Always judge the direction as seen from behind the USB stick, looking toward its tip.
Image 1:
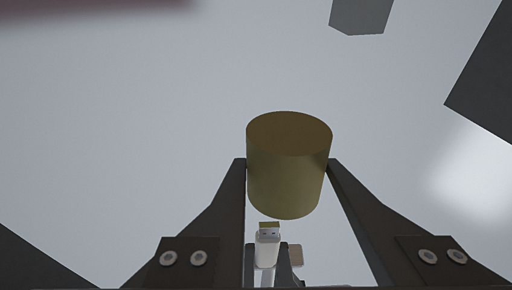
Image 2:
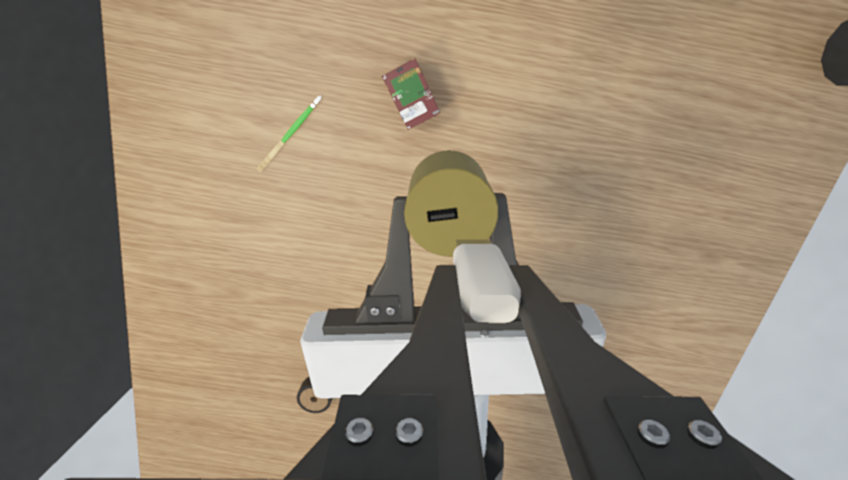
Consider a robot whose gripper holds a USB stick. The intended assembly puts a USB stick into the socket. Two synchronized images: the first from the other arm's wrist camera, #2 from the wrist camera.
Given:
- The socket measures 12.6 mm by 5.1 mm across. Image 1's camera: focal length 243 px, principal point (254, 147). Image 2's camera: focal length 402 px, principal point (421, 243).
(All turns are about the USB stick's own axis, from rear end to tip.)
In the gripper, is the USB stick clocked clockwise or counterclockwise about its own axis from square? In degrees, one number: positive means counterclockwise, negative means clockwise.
0
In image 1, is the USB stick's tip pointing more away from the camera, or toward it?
Toward
